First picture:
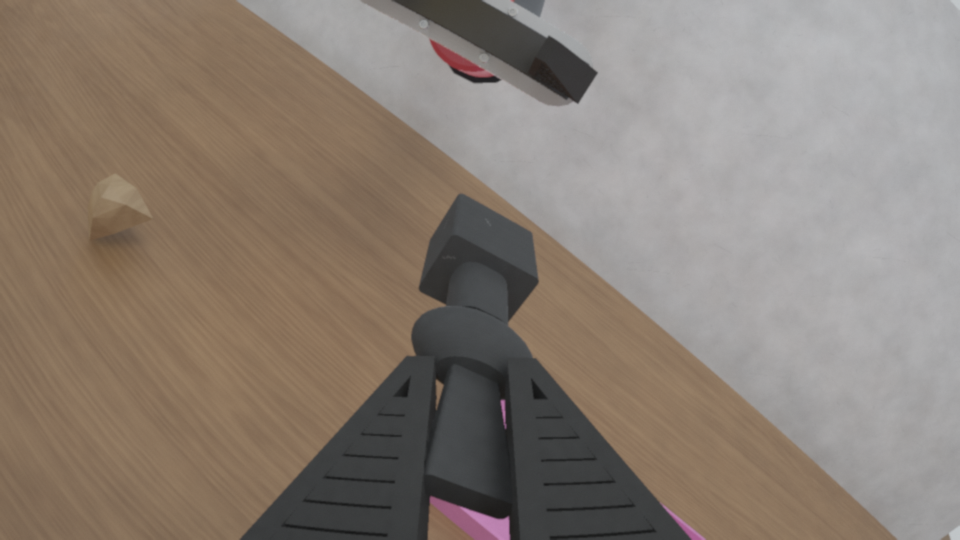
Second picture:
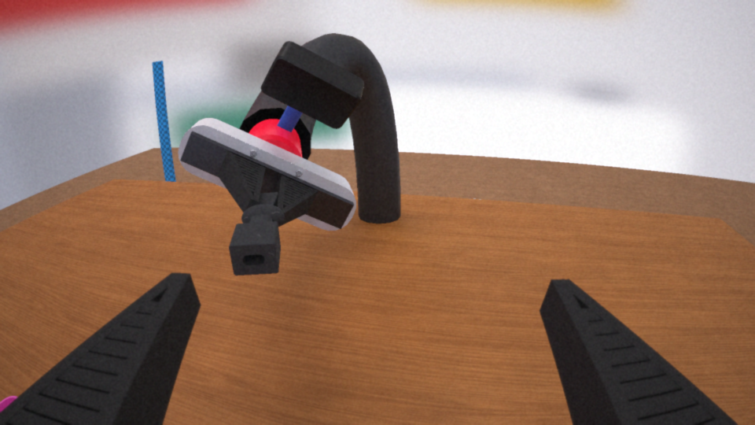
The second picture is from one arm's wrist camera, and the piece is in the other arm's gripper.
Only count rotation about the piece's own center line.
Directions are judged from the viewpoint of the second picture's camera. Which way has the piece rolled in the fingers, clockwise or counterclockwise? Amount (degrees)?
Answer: 30° counterclockwise

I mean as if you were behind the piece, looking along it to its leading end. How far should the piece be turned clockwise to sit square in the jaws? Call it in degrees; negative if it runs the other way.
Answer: -30
